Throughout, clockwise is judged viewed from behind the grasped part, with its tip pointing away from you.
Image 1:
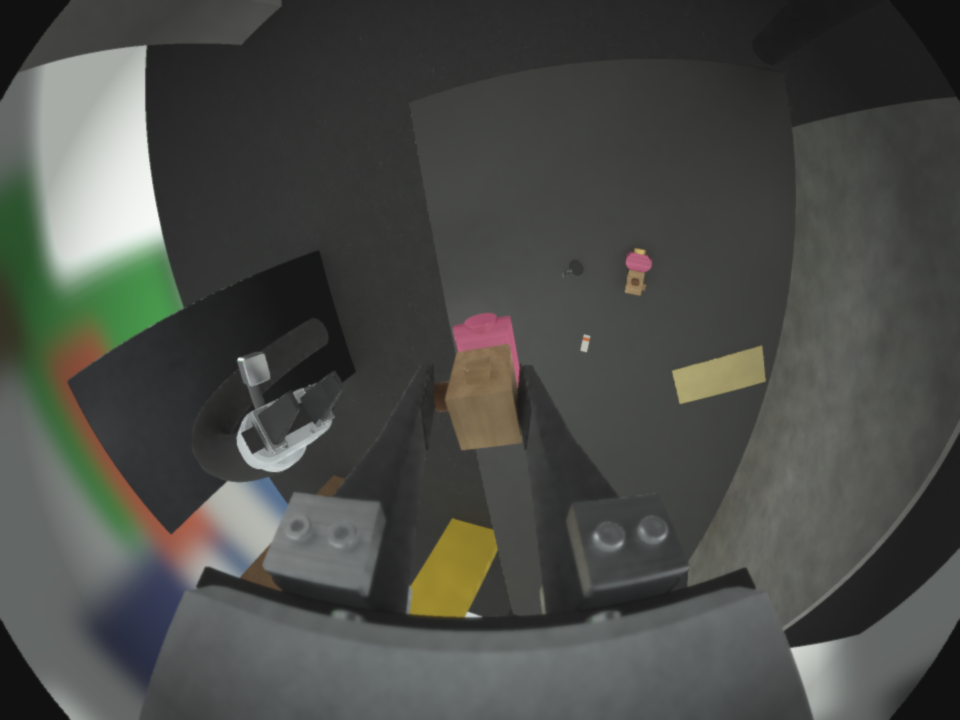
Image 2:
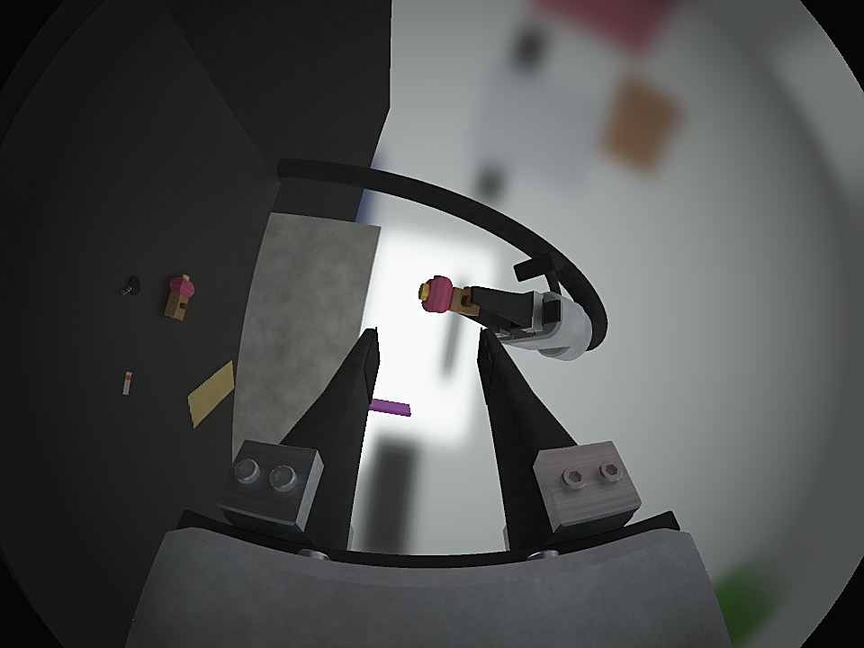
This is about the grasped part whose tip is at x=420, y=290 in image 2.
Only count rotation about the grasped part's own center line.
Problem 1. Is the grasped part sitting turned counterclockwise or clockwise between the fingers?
counterclockwise

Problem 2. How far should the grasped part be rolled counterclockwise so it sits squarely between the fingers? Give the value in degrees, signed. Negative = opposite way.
-12
